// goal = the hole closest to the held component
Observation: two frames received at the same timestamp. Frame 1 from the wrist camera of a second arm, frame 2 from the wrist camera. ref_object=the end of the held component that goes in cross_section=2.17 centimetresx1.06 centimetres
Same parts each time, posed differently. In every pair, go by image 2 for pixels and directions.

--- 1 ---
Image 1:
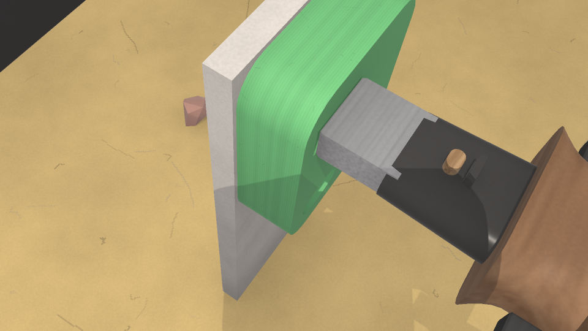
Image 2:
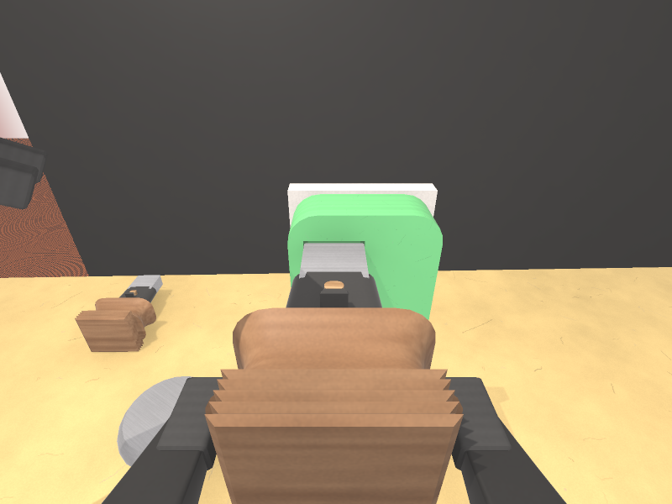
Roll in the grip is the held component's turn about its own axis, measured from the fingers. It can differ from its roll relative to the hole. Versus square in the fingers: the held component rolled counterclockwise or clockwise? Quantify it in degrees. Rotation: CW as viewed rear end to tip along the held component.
0°
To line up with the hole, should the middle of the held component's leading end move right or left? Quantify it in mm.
0 mm
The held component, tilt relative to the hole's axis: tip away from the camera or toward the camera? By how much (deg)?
0°
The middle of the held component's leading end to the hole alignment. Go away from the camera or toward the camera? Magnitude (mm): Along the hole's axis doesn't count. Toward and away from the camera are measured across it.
0 mm
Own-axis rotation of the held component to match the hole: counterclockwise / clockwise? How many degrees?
0°
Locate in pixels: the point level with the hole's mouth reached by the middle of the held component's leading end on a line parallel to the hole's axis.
[334, 254]

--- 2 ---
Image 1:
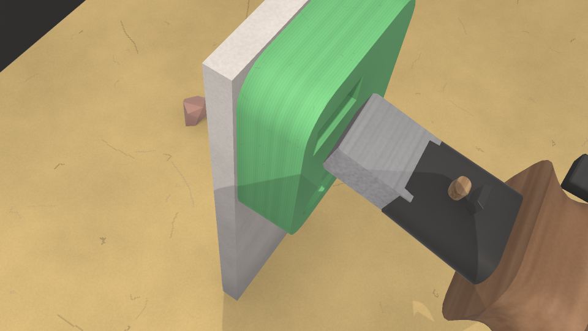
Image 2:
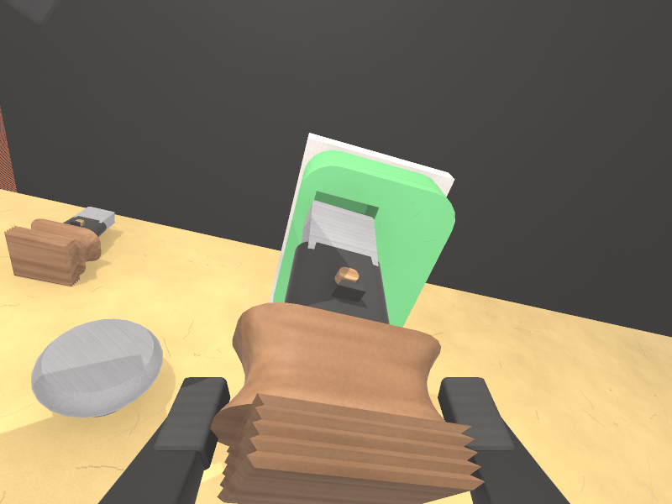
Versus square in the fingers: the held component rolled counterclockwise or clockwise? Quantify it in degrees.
Clockwise, 20°
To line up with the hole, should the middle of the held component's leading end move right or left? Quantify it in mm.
Right, 2 mm
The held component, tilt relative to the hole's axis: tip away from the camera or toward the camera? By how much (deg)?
Toward, 16°
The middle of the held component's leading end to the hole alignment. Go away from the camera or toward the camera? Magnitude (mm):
0 mm
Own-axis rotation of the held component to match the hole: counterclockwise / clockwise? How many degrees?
Counterclockwise, 4°
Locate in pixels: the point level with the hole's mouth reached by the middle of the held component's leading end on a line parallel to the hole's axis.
[338, 214]
